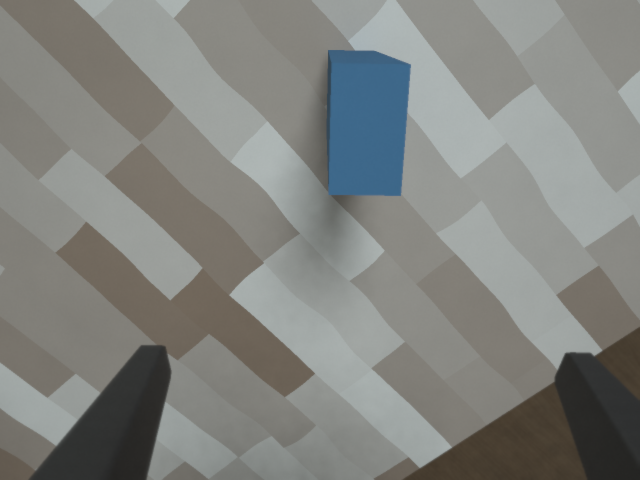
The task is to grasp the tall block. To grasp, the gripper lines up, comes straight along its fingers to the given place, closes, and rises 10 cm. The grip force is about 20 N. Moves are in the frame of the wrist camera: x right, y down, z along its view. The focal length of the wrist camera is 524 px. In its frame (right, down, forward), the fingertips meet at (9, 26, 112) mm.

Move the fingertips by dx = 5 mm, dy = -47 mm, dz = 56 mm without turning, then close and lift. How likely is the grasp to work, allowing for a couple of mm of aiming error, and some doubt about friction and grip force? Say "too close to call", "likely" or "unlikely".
too close to call
